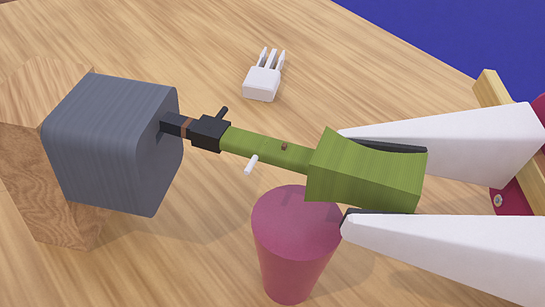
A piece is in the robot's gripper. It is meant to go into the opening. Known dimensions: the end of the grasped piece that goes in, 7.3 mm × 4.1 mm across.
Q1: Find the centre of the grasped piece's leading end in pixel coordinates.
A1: [164, 120]

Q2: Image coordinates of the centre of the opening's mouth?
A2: [159, 135]

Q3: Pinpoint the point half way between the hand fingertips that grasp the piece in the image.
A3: [337, 180]

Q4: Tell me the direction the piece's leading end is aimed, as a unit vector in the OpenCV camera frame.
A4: [-0.93, -0.27, 0.24]

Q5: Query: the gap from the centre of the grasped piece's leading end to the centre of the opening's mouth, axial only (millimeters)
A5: 3

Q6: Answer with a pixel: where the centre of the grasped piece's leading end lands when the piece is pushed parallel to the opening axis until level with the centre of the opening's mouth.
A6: [156, 118]

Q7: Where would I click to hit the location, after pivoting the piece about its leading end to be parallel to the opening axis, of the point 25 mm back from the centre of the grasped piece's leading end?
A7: [234, 133]

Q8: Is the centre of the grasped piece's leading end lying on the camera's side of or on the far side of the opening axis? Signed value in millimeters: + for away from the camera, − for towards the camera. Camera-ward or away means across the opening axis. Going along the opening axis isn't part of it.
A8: -6

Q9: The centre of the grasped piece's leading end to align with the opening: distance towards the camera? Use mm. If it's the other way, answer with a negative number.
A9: -6

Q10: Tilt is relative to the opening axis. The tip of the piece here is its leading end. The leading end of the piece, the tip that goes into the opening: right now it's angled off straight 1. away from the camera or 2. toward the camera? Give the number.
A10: 1

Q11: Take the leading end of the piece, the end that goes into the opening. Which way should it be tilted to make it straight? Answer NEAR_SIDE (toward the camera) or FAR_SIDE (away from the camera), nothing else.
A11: NEAR_SIDE

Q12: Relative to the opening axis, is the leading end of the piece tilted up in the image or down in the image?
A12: Up
